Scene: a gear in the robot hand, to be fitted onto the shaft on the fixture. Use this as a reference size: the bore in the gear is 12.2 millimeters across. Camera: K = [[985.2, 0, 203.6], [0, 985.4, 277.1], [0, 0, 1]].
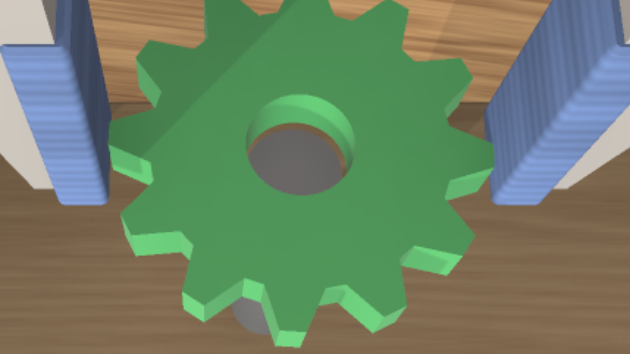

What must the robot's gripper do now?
It's lined up and straight, so slide it straight on.
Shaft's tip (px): [293, 174]
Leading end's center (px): [294, 169]
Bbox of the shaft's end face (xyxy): [244, 129, 341, 219]
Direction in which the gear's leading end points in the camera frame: [0.00, 0.29, 0.96]
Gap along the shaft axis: 2 mm
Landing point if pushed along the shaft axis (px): [293, 175]
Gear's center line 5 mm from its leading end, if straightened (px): [298, 152]
